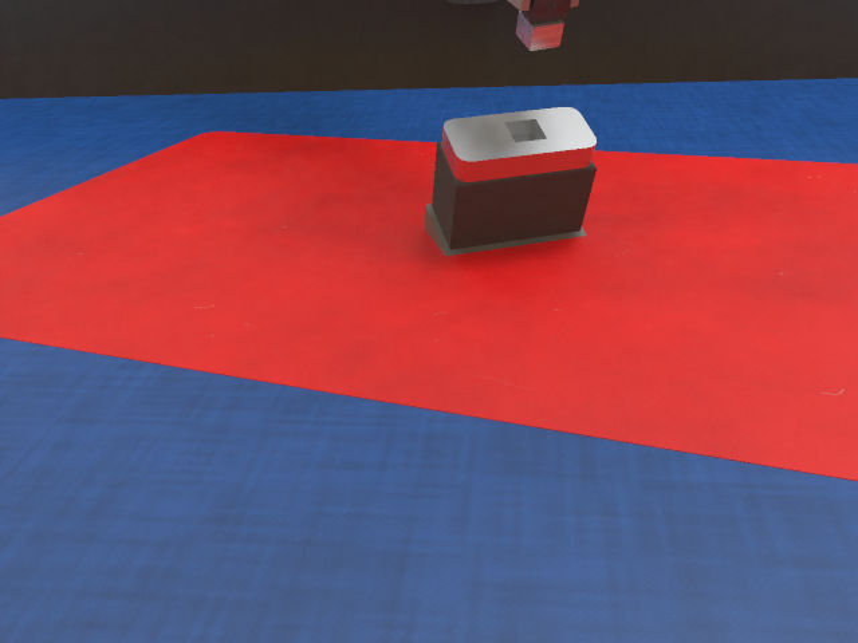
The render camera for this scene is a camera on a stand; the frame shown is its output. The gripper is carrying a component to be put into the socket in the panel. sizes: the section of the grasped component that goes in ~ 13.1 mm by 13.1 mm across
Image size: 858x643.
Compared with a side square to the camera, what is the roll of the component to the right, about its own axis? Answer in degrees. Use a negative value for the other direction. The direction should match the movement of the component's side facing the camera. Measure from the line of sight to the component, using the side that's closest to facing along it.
31
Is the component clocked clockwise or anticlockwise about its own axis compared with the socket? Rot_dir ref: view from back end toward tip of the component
Anticlockwise
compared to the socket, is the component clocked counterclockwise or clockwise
counterclockwise
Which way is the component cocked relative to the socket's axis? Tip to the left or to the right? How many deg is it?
0°
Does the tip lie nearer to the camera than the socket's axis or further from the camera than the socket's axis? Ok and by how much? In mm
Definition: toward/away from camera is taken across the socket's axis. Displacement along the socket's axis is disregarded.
Further, 22 mm
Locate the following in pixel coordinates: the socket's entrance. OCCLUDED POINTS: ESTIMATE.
[525, 130]
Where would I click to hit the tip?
[537, 40]
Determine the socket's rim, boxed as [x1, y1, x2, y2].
[504, 118, 547, 142]
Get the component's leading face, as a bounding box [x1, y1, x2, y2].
[516, 30, 558, 51]
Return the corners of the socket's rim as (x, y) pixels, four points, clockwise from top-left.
[504, 122], [535, 118], [547, 138], [515, 142]
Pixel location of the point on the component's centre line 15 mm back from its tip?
[543, 4]
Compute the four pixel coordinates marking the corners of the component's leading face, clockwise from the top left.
[516, 35], [544, 30], [558, 46], [530, 51]
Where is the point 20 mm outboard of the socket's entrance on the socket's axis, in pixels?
[533, 87]
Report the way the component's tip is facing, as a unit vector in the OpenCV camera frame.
[-0.06, 0.66, 0.75]
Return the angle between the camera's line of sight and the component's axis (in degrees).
61°
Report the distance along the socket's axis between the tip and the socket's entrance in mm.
27 mm
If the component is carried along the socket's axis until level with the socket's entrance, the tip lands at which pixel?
[527, 99]
